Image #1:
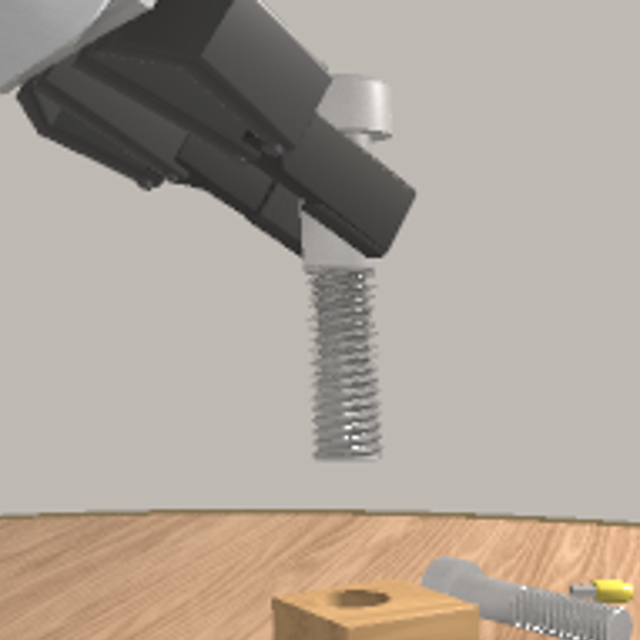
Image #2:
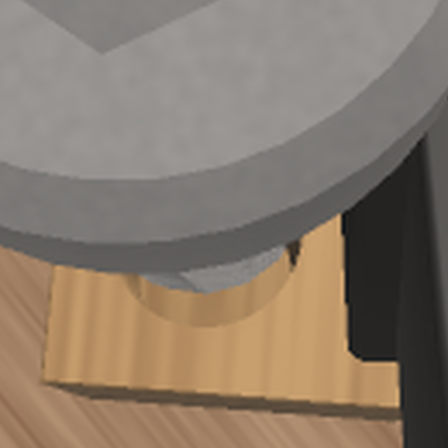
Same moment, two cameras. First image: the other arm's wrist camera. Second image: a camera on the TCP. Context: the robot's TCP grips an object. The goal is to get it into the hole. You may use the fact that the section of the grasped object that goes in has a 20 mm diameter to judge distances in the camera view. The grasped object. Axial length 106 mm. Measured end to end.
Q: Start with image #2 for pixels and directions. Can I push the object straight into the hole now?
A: Yes. It's lined up and straight, so guide it straight in.
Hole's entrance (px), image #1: [353, 598]
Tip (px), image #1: [348, 458]
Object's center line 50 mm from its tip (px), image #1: [340, 279]
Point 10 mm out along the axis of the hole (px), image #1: [352, 564]
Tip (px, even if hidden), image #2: [198, 182]
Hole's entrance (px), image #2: [205, 227]
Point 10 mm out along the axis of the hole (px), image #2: [202, 217]
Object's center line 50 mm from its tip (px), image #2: [178, 82]
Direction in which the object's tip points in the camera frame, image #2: [-0.01, 0.27, 0.96]
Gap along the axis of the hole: 4.1 cm
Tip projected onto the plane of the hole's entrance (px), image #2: [208, 231]
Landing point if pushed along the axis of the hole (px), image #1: [352, 599]
